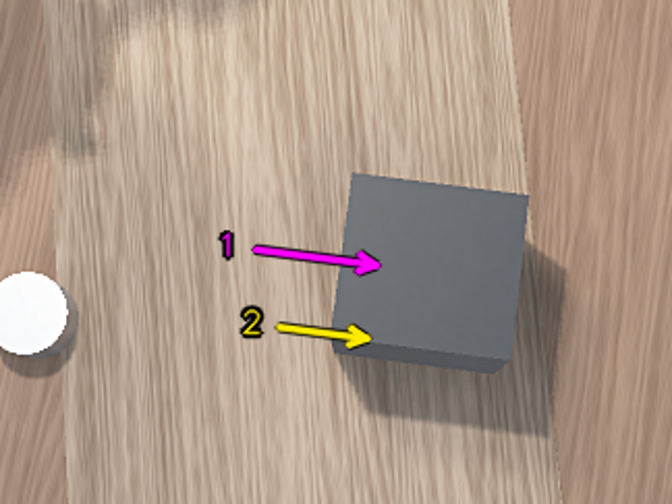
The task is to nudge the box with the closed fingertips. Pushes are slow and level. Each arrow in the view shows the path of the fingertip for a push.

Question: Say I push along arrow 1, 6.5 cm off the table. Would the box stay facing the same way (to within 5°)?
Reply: Yes.
